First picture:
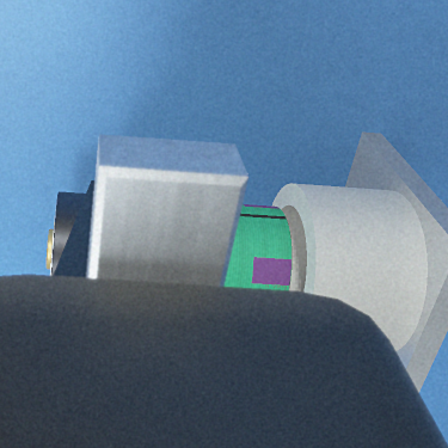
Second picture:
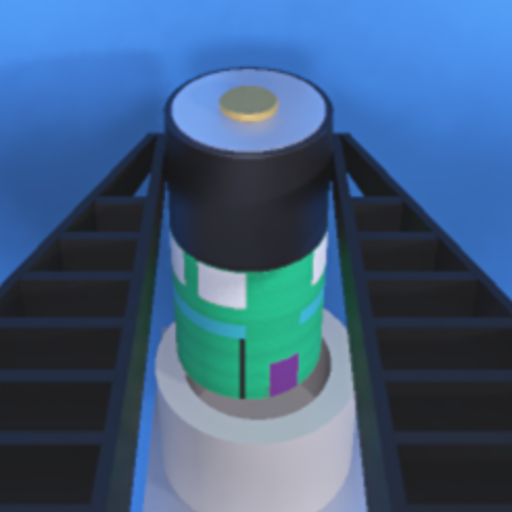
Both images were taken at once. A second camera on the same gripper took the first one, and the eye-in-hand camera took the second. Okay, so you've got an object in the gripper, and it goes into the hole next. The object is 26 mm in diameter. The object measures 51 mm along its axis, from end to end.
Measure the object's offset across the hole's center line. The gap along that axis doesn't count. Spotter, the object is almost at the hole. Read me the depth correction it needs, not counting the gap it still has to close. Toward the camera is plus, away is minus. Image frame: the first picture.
+3 mm
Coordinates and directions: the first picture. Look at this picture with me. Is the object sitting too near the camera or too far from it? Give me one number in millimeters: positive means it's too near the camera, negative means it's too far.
-3 mm
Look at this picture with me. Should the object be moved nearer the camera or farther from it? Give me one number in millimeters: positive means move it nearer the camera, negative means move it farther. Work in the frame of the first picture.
+3 mm
